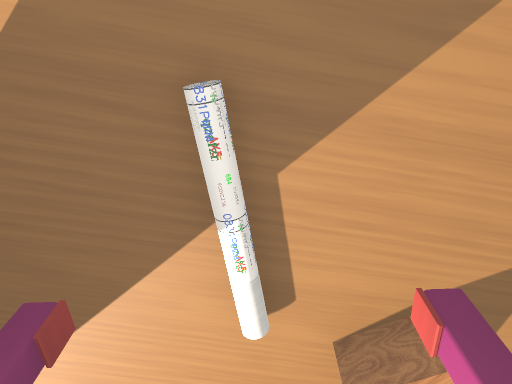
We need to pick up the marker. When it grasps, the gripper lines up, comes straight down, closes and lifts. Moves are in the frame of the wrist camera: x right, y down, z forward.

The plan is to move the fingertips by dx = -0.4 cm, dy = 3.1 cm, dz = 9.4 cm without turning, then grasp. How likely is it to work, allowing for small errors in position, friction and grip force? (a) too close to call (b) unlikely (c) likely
c

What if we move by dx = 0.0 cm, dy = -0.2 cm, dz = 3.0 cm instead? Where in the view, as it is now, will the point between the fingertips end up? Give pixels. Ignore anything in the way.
(242, 277)

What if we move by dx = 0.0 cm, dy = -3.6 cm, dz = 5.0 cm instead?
(244, 190)

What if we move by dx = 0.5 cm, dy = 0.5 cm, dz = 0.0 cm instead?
(254, 326)

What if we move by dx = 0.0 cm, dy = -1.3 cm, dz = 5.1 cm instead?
(244, 242)

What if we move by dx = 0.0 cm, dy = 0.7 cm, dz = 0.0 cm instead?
(239, 331)

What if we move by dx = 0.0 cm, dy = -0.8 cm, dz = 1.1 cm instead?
(240, 273)
